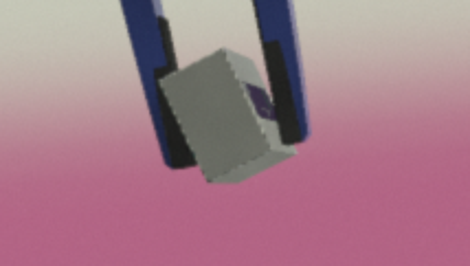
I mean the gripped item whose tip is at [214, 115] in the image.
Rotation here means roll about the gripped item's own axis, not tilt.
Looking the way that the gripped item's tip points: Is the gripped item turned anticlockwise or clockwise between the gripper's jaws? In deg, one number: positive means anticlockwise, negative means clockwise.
-14

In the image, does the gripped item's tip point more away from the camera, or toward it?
Toward

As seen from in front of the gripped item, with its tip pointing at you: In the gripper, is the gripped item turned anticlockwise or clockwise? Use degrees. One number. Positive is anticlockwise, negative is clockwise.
14

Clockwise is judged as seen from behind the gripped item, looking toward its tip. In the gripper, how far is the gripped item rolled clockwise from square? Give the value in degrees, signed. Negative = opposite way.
14

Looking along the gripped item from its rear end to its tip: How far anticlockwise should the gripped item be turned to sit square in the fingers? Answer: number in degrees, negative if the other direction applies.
14
